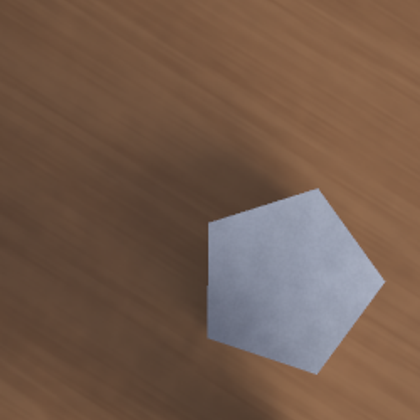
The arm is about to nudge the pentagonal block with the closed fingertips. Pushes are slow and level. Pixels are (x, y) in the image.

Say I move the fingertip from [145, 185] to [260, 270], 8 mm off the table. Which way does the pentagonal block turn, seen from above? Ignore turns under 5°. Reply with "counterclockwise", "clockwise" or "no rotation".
no rotation
